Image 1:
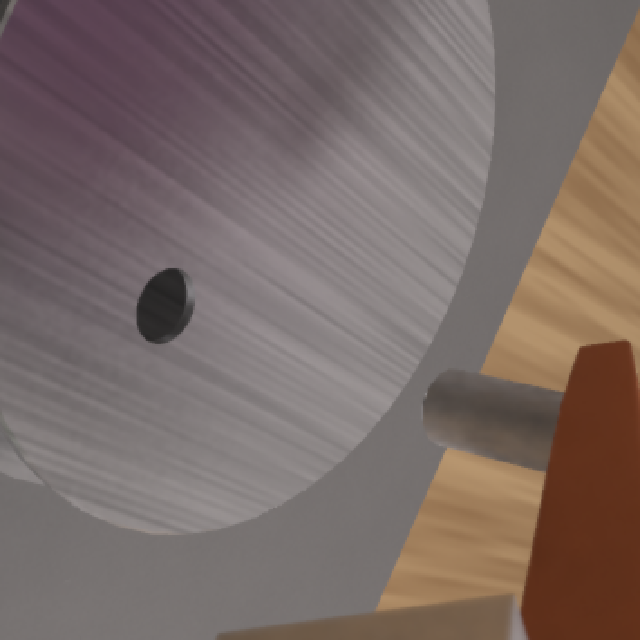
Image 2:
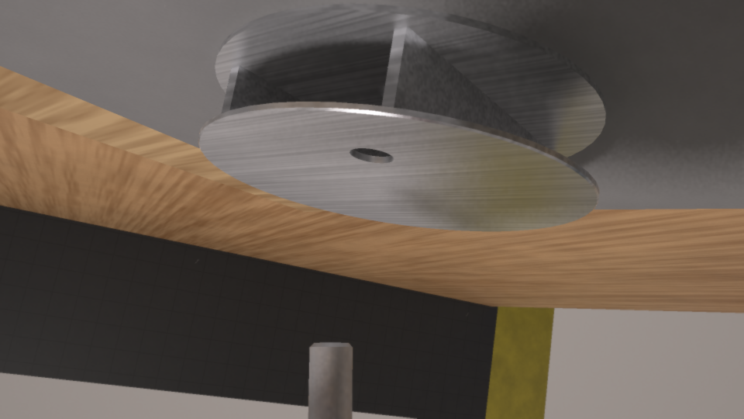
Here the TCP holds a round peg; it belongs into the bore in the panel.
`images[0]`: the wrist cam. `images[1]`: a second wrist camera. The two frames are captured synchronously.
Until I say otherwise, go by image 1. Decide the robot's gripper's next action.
Tilt the round peg's back end 5° down in the image and 7° farther from the camera, pivoting on its tip. Shift the round peg 3.1 mm closer to the camera. Then push it straight in.
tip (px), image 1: (443, 405)
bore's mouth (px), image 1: (166, 306)
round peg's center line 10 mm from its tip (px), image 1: (511, 422)
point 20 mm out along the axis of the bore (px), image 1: (286, 349)
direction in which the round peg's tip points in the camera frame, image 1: [-0.83, -0.16, 0.54]
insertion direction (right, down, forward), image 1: [-0.86, -0.27, 0.44]
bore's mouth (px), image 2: (371, 155)
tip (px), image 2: (331, 343)
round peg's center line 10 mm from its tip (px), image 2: (330, 392)
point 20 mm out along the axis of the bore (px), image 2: (357, 243)
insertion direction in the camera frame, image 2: [0.16, -0.97, 0.21]
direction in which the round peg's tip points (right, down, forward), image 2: [0.00, -0.97, 0.24]
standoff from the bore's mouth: 41.5 mm
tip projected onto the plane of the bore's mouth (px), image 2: (362, 157)
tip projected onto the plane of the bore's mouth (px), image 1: (183, 311)
